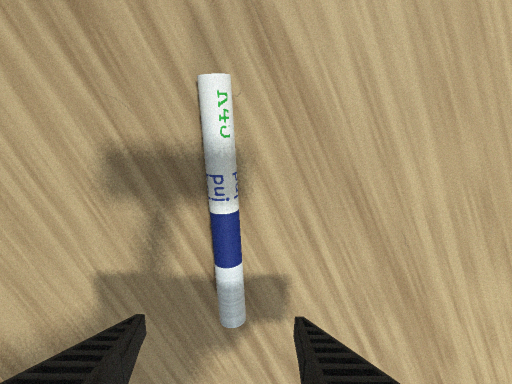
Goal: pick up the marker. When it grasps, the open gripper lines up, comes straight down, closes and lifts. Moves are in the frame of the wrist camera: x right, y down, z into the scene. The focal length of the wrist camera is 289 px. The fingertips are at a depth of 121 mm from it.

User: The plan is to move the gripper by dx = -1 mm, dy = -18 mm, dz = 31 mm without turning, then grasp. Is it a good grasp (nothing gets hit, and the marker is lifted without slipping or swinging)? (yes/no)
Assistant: no
